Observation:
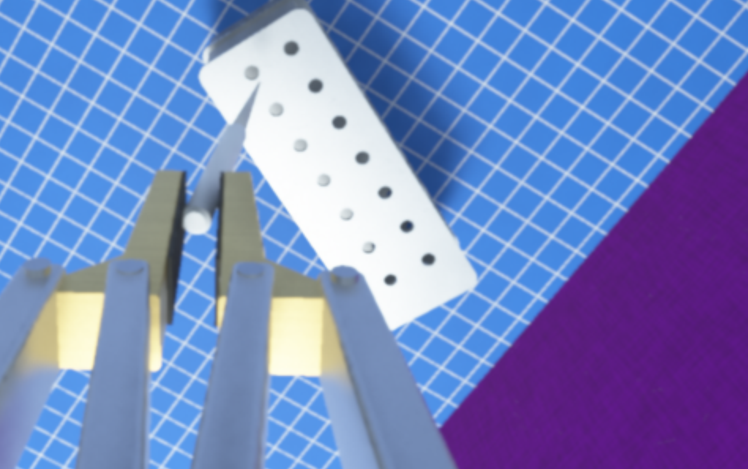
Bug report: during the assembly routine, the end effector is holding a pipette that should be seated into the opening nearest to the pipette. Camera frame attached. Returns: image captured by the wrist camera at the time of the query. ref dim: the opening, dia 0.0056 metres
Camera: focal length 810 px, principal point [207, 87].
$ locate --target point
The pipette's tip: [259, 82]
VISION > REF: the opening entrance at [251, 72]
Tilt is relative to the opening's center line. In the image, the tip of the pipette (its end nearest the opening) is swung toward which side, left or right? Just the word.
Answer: right
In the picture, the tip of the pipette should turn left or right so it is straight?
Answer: left
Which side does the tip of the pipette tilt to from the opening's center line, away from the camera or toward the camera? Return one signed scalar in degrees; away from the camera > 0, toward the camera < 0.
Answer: 1
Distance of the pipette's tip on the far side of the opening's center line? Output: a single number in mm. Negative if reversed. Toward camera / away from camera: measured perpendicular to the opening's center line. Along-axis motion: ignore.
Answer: 0.3
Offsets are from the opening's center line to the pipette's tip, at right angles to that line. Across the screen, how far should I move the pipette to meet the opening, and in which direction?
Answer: 2.3 mm to the left
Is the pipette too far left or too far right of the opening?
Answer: right
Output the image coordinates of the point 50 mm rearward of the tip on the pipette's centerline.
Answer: [235, 135]
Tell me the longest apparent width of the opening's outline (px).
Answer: 16 px
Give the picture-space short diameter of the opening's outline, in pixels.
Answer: 15 px
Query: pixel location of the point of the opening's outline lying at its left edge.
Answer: [243, 73]
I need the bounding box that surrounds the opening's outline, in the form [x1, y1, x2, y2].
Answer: [243, 65, 259, 80]
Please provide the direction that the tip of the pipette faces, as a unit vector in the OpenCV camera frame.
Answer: [0.19, -0.29, 0.94]
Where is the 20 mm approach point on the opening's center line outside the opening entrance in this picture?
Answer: [252, 90]
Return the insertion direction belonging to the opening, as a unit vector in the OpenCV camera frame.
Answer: [0.04, -0.30, 0.95]
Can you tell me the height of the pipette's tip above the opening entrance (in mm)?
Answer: 11.1 mm
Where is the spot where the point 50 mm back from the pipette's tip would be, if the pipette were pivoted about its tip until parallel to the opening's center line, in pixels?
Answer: [263, 136]
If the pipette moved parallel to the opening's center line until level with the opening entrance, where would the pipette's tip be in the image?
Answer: [258, 73]
